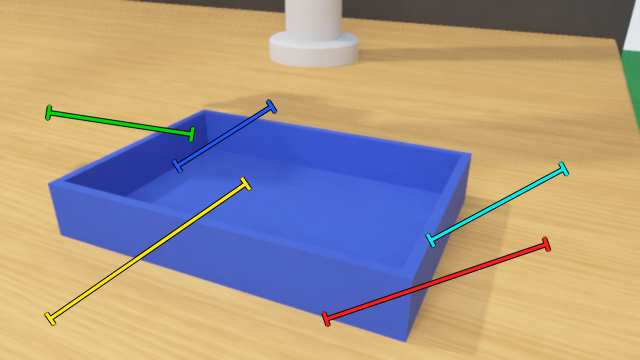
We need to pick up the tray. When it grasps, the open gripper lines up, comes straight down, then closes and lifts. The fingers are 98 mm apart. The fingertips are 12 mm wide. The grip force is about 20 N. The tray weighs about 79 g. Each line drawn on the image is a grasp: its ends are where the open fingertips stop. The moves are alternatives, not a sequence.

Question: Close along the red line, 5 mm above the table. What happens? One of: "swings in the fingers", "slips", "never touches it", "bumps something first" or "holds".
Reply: slips

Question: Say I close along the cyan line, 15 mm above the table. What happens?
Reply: A finger hits the tray on the way in.

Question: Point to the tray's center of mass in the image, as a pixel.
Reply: (275, 202)
